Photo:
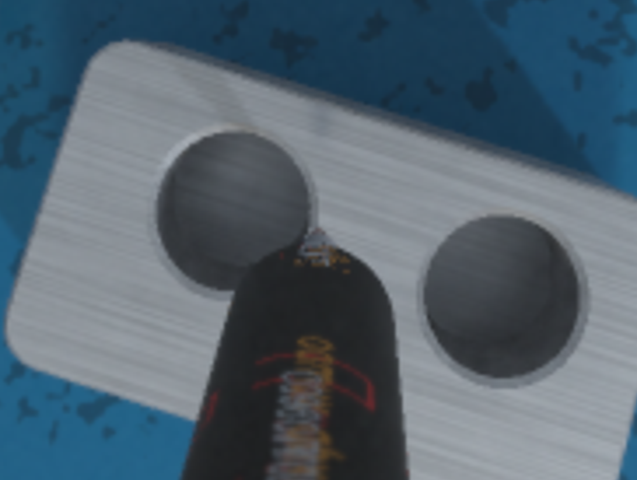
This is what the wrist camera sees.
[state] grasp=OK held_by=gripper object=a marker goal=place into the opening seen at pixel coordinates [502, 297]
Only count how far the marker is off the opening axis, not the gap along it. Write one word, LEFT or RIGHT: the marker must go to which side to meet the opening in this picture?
RIGHT
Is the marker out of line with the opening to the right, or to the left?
left
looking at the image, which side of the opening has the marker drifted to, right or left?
left
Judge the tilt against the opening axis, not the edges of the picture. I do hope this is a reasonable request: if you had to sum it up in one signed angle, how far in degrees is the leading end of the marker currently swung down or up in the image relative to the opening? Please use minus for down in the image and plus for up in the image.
+6.3°
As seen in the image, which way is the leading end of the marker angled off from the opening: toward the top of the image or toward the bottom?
top
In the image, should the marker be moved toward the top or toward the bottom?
Bottom
